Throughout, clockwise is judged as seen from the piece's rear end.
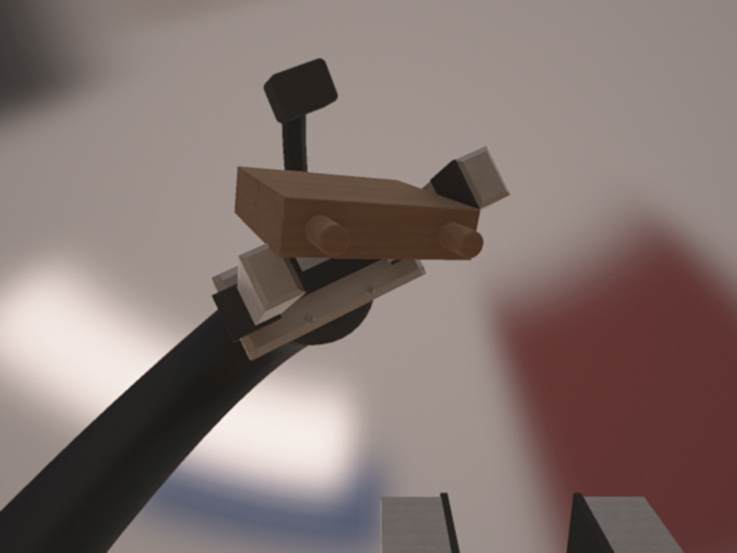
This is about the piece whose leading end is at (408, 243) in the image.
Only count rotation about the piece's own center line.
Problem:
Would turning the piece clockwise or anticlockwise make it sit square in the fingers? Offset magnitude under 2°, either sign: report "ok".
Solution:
Clockwise
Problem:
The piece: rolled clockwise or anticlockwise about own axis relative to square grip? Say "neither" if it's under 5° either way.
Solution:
Anticlockwise
